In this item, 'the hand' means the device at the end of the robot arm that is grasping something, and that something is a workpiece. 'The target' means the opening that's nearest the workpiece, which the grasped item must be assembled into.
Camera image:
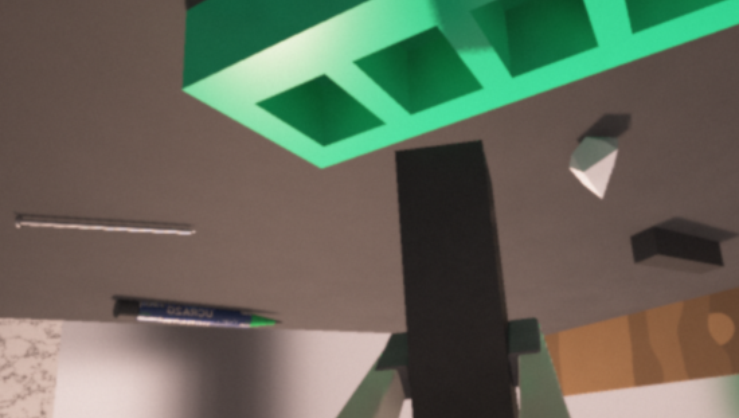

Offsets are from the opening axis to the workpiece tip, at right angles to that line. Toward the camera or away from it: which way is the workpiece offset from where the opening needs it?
Away
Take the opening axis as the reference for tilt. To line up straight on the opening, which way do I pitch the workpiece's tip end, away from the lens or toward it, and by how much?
Toward the lens, 1.9°
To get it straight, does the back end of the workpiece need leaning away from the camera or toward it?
Away from the camera
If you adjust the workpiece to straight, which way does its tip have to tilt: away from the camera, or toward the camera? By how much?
Toward the camera, 1.9 degrees
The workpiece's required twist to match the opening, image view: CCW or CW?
CCW
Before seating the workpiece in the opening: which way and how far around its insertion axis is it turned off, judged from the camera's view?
clockwise 19.4°
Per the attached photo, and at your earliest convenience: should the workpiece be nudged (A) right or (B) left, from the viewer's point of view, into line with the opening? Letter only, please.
B
